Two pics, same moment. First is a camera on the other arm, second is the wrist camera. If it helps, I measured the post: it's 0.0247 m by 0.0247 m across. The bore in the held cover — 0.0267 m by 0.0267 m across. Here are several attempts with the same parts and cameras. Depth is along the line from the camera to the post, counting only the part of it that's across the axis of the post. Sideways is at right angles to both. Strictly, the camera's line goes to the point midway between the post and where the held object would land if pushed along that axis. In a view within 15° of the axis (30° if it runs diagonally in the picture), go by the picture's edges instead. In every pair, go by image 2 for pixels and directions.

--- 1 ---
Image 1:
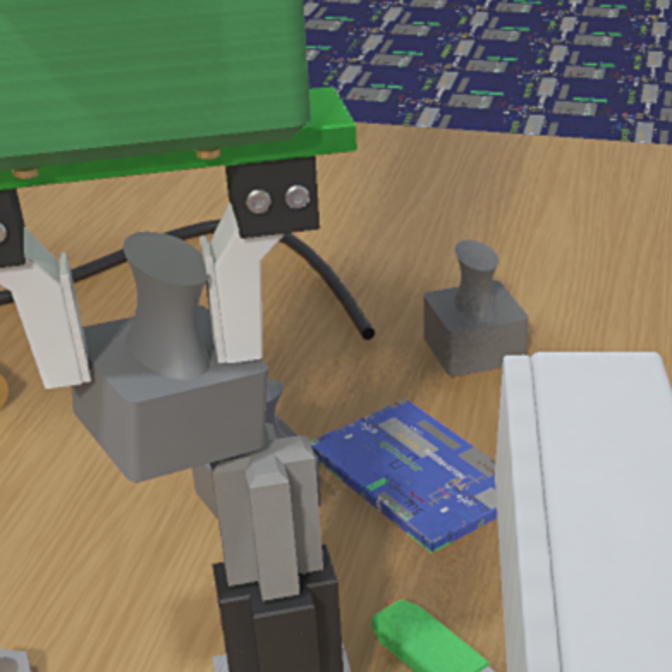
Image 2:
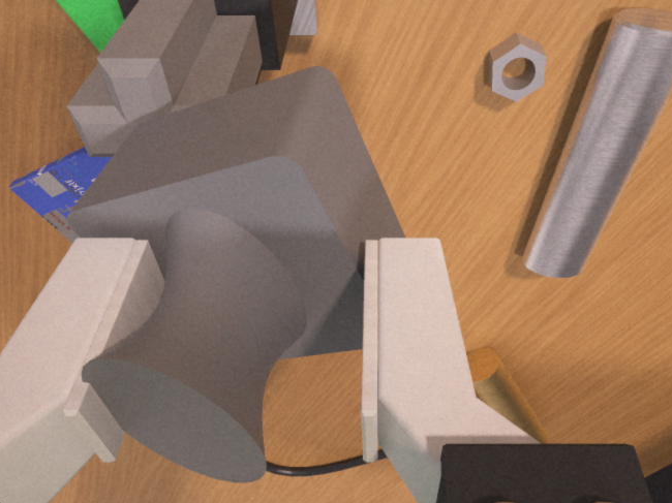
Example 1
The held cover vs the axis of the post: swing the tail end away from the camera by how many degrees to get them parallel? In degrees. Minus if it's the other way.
-4

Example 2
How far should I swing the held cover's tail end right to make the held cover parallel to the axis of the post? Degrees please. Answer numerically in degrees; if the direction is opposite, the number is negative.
6

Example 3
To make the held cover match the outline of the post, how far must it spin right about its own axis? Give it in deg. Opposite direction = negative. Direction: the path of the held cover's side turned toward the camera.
21

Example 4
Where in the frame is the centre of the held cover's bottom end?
(278, 191)

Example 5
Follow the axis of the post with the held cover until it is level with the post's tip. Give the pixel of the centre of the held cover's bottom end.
(282, 171)

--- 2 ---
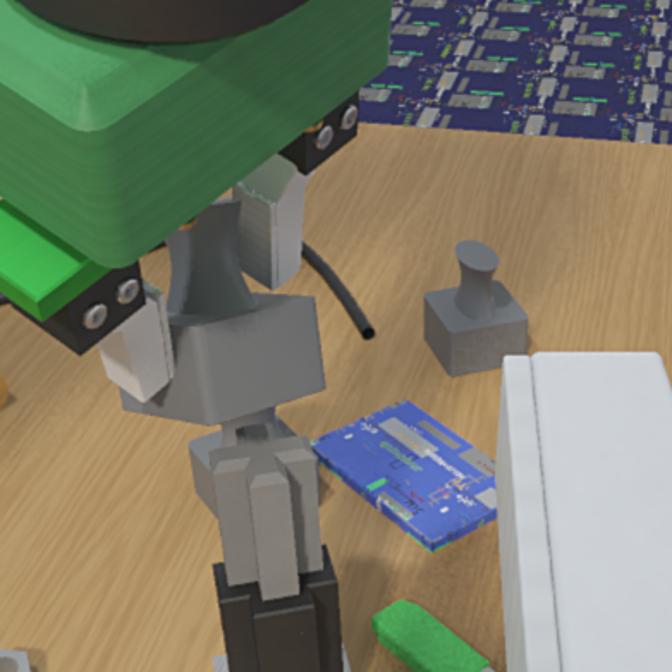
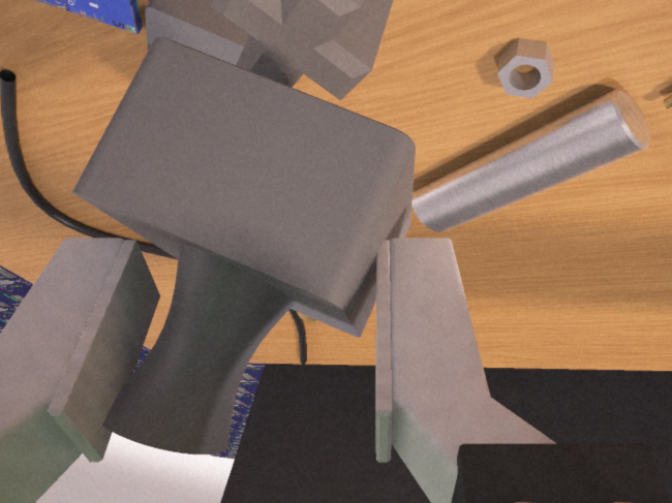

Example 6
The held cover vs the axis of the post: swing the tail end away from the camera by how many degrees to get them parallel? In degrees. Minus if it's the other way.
-20

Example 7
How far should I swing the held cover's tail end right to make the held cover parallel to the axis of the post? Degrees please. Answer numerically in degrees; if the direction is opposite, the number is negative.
5

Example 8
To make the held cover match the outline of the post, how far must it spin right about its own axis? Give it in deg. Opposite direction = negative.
34

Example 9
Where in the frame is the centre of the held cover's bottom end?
(304, 147)

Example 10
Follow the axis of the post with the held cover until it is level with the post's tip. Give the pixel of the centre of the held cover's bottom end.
(331, 70)

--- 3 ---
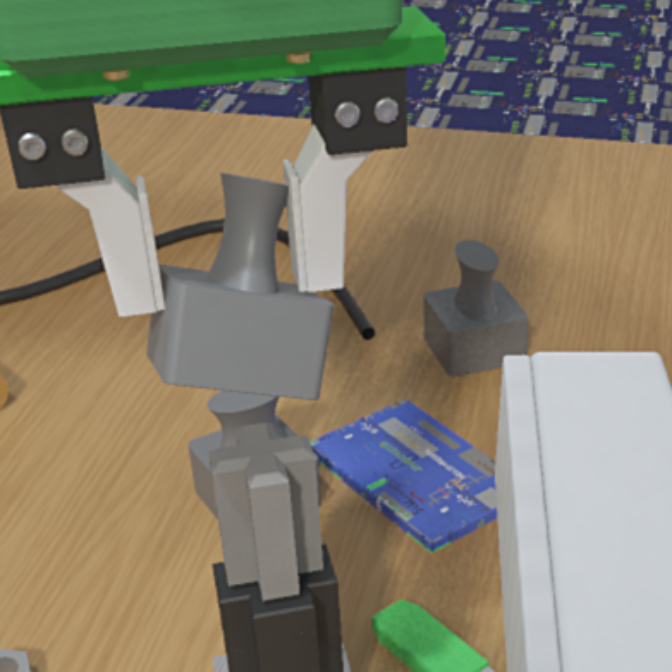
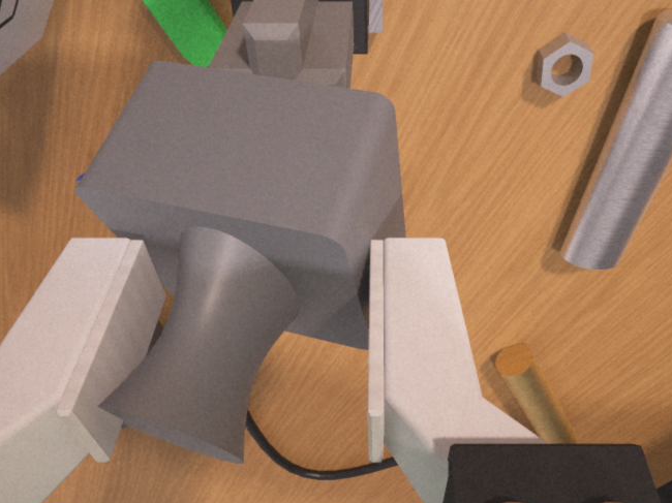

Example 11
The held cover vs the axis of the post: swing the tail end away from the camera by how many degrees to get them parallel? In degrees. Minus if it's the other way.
-25

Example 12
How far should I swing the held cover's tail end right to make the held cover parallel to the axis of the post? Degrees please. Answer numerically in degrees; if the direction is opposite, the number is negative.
9

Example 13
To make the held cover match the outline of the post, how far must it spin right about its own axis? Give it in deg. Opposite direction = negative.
2

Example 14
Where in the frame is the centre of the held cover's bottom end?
(294, 163)

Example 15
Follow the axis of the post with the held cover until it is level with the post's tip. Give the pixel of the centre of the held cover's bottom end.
(306, 101)
